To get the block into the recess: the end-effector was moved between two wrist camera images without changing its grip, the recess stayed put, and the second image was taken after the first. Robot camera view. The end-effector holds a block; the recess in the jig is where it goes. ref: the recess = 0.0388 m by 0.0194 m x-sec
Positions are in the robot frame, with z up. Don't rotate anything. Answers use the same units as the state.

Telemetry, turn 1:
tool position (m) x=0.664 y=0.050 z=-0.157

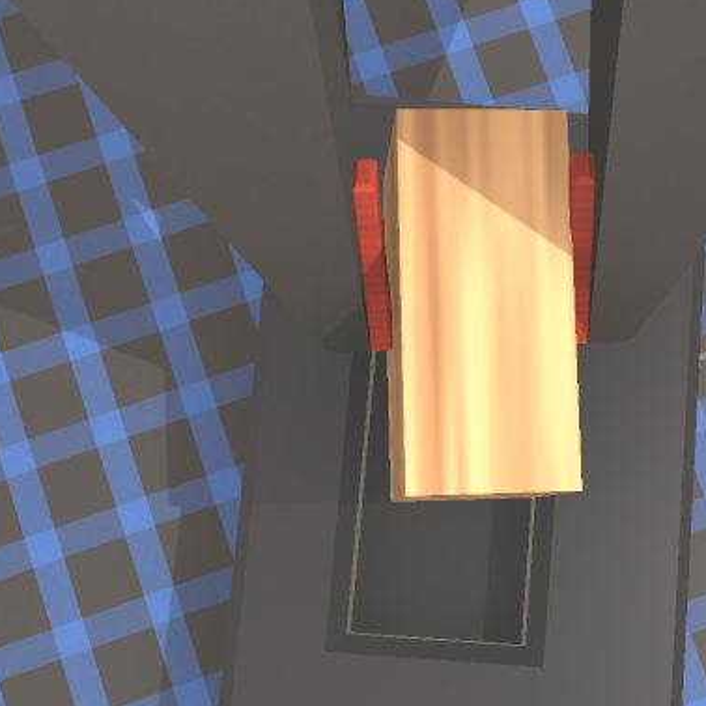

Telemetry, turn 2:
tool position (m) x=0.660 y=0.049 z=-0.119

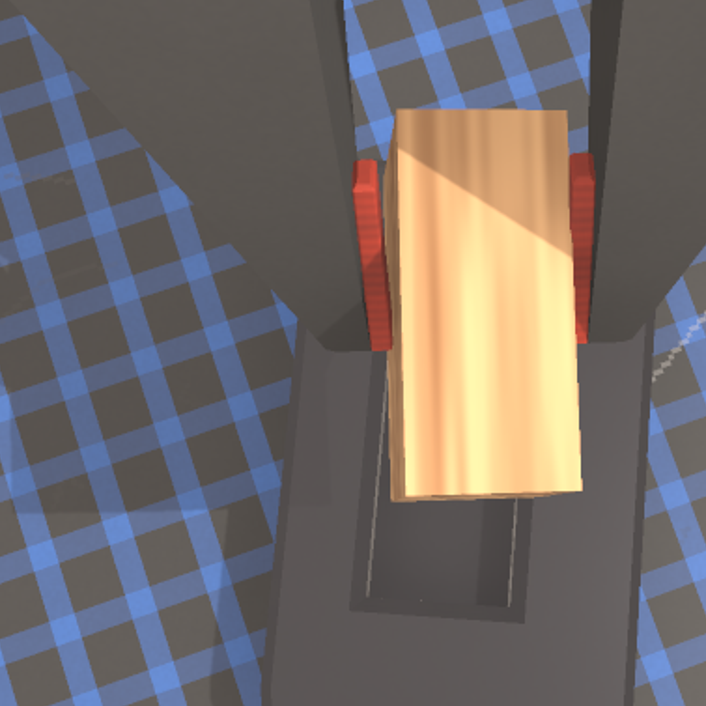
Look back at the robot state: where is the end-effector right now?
x=0.660 y=0.049 z=-0.119
